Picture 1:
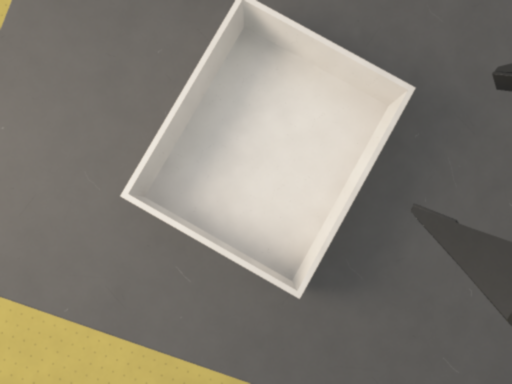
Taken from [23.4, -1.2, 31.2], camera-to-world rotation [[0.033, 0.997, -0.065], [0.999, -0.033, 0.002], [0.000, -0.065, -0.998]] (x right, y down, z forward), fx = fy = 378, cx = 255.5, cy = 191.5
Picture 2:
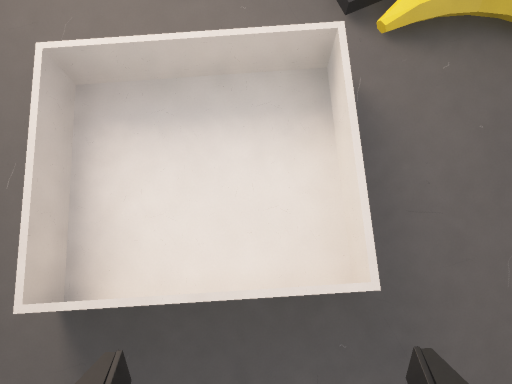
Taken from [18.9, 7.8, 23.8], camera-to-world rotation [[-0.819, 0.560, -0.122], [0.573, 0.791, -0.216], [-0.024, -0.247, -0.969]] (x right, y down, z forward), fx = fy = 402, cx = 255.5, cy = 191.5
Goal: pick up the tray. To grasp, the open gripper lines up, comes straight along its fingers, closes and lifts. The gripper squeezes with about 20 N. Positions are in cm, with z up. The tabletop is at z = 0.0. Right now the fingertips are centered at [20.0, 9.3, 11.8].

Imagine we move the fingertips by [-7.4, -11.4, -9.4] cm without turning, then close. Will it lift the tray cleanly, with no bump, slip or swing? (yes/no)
no

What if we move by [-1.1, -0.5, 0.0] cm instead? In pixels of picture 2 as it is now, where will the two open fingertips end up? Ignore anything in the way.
[152, 324] and [427, 321]

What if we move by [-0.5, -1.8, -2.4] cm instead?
[137, 298] and [362, 295]
